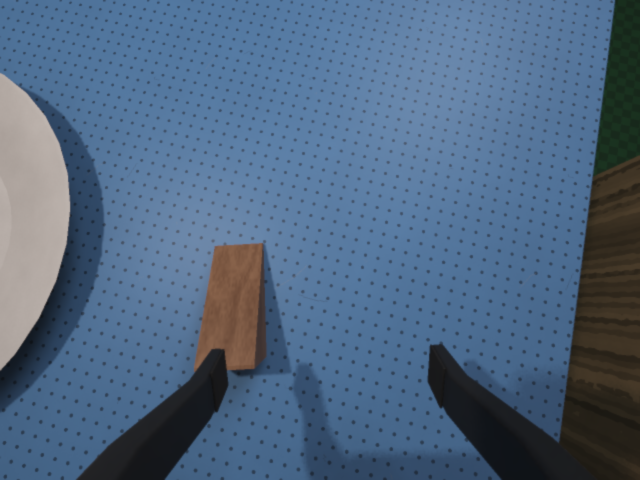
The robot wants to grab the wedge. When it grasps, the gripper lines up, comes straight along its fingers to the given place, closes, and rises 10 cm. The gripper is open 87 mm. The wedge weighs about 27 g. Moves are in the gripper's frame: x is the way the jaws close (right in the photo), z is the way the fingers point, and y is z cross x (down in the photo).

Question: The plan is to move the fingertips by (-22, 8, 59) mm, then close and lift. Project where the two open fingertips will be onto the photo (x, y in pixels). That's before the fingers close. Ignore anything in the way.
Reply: (219, 318) and (360, 315)

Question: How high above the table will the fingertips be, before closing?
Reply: 9 mm

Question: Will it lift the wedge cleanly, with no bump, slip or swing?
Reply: No.
